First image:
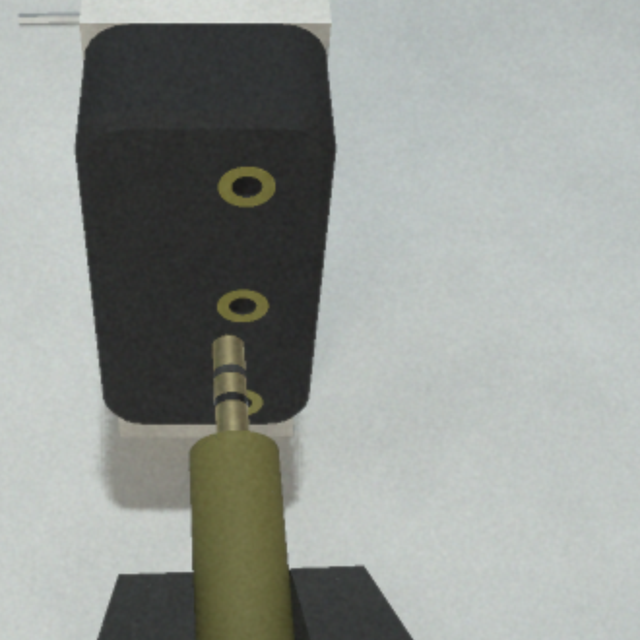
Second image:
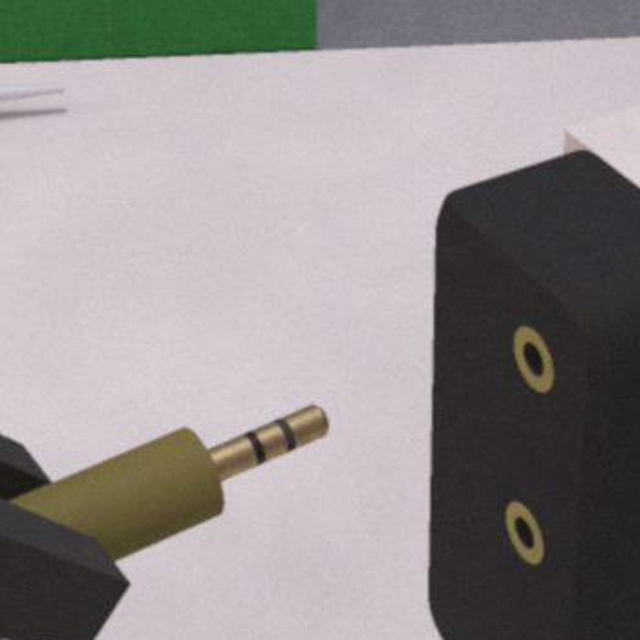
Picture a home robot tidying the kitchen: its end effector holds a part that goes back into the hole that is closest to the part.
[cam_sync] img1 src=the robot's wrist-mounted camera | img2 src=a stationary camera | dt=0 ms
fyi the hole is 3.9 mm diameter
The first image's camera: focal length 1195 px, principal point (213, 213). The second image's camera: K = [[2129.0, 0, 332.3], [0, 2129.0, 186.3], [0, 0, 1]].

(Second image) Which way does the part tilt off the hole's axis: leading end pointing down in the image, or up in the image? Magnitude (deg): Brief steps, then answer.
Leading end at (322, 418)
20 mm back along its center line: (146, 494)
If it were straight, that would be at (142, 483)
The difference has a component of 11.8 px down in the image
At about 10.38 px/mm, that's 11.8 / 10.38 = 1.1 mm
Its tail end leans asin(1.1 / 20) = 3° that way, so its leading end points up in the image
Answer: up, 3°
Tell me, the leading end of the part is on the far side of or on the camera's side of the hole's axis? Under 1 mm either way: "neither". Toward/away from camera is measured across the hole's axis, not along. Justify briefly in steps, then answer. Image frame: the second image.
The second image: leading end at (322, 418), hole at (533, 359)
The first image: leading end at (227, 340), hole at (246, 186)
Let g be the gap along the axis, d the offset away from the second image's camera, and s the offset downward in the second image
s ≈ -1.7 mm
In the second image it looks 21.9 mm out along the axis: 0.88 g + 0.47 d = 21.9
In the first image it looks -2.7 mm across the axis (right is positive): -0.77 d + 0.64 s = -2.7
Solving: g = 23.8 mm, d = 2.1 mm
Answer: far side
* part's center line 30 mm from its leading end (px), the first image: (242, 602)
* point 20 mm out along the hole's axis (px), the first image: (251, 313)
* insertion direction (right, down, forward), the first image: [-0.01, -0.73, 0.68]
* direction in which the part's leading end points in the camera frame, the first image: [-0.04, -0.76, 0.64]
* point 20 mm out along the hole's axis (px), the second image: (368, 420)
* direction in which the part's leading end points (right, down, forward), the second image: [0.85, -0.33, 0.41]
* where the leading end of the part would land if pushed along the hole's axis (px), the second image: (519, 347)
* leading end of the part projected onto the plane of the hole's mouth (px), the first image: (225, 187)
